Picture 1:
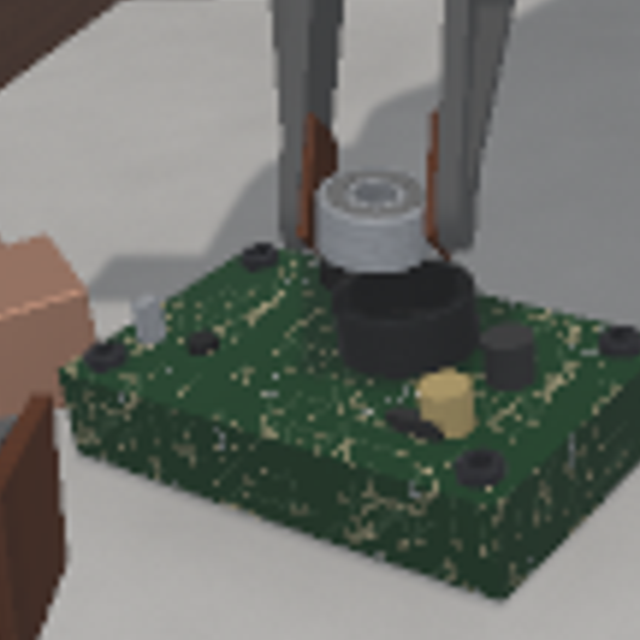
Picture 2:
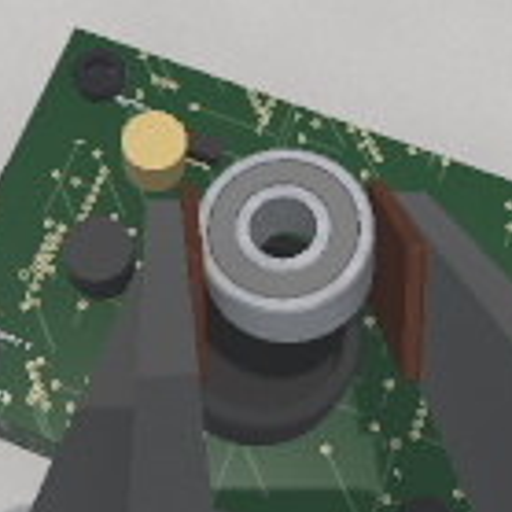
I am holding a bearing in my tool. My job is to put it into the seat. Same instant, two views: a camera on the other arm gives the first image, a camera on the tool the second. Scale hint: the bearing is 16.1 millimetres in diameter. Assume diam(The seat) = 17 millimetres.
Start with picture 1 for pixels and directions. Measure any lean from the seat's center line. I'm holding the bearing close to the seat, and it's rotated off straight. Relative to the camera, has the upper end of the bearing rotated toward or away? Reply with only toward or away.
toward

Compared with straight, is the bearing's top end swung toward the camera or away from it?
The top end is swung toward the camera.

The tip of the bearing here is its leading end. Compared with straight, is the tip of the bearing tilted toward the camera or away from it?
The tip is tilted 6° away from the camera.

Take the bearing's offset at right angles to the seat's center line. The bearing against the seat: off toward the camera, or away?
toward the camera

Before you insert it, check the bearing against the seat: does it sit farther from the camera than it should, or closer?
Closer

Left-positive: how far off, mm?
3.2 mm

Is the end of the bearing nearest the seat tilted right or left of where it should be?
left
